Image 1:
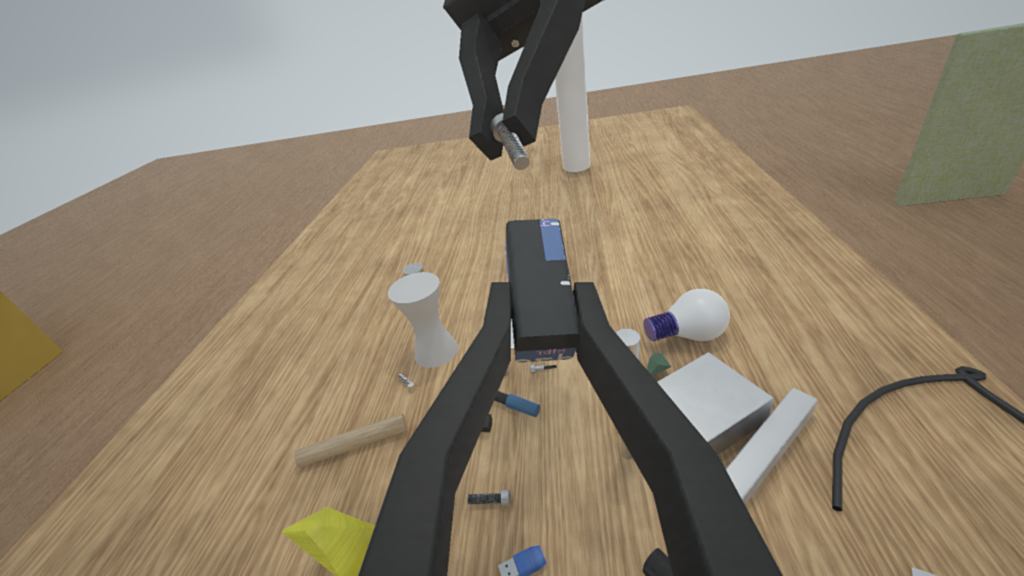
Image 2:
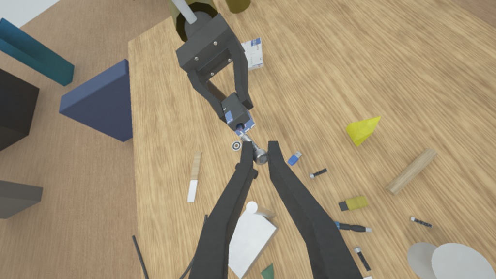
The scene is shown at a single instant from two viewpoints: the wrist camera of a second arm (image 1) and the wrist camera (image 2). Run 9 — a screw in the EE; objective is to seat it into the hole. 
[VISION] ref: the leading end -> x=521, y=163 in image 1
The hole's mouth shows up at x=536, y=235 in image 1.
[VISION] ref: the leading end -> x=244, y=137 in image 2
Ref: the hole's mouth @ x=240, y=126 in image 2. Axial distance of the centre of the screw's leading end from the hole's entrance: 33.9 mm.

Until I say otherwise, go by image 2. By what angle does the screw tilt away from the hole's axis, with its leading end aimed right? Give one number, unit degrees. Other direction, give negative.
-13
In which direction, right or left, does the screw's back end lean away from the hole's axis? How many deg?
13 degrees right
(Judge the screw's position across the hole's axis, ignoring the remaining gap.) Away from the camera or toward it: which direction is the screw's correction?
Away from the camera.
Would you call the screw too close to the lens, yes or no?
Yes
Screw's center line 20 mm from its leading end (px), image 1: x=510, y=139
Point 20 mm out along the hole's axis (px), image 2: x=244, y=137
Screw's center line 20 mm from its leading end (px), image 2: x=254, y=149
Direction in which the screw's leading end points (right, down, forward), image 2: [-0.44, -0.51, 0.74]
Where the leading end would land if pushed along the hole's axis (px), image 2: x=237, y=118
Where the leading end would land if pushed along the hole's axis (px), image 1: x=529, y=219
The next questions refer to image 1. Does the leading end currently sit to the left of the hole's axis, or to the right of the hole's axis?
Left
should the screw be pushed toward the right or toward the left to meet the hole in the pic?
toward the right
